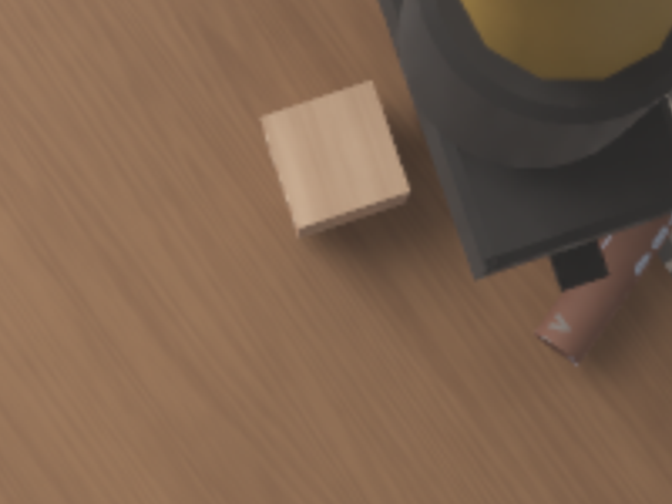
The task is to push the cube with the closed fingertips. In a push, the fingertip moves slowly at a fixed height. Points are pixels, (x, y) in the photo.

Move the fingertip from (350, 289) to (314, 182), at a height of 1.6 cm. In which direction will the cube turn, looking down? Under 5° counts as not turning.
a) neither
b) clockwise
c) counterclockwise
b
